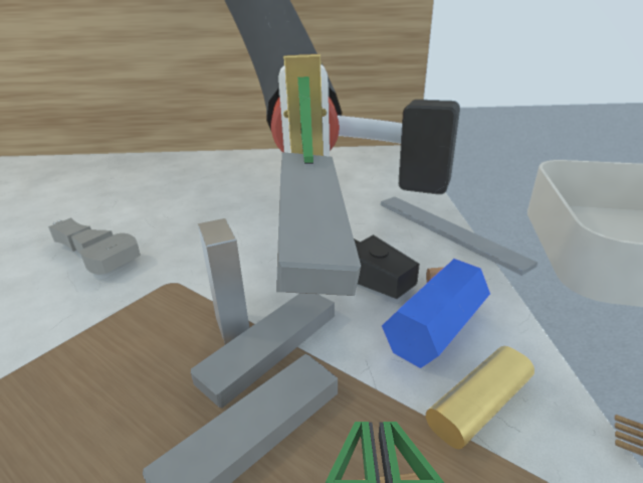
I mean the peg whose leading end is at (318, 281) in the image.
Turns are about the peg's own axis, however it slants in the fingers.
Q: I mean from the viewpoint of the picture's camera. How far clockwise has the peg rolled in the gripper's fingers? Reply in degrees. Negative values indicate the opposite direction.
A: 9

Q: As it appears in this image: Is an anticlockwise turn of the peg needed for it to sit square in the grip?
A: Yes

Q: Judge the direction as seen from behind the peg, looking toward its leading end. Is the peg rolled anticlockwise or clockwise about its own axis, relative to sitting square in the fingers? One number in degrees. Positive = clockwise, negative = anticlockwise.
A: -9

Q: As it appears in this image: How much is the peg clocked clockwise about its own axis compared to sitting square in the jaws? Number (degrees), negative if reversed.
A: 9
